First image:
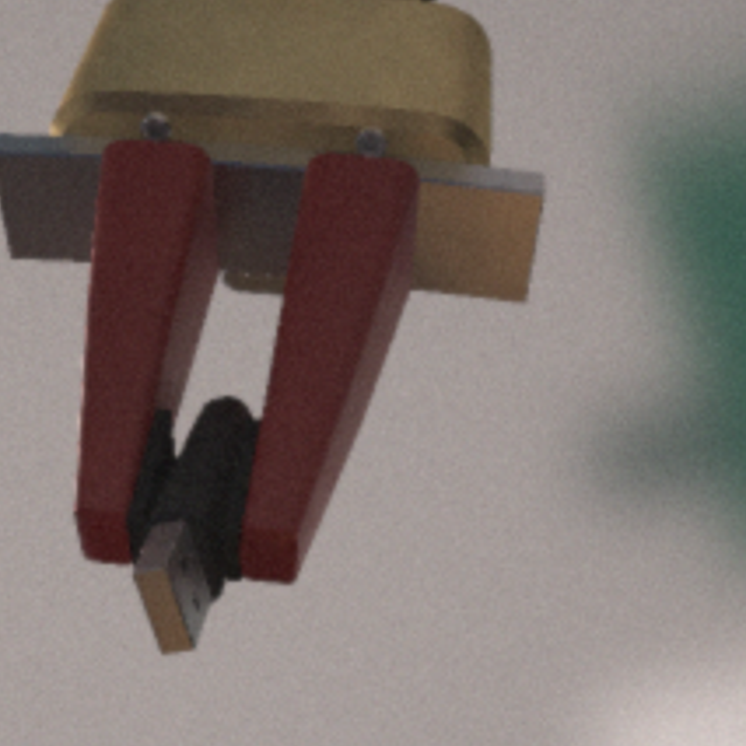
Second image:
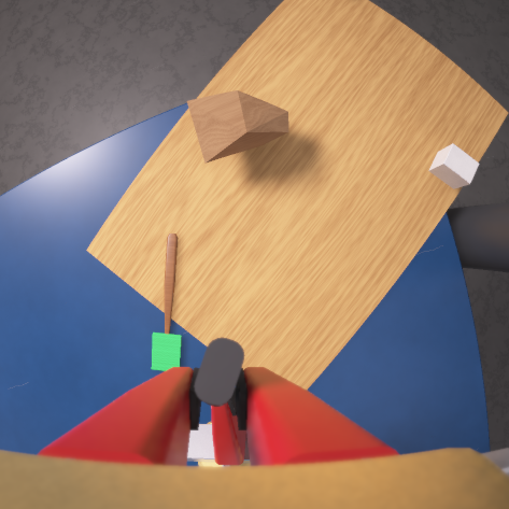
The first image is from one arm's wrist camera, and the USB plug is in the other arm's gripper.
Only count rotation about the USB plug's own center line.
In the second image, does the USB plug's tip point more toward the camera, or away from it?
Away

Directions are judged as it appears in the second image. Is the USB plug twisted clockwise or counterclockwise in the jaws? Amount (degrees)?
18° clockwise

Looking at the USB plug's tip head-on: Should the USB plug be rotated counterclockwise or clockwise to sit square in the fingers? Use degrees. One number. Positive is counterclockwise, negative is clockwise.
-18

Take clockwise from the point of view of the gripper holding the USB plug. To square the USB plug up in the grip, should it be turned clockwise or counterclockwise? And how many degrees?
18° counterclockwise

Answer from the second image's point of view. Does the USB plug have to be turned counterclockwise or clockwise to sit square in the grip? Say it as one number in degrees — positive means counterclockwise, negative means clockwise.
+18
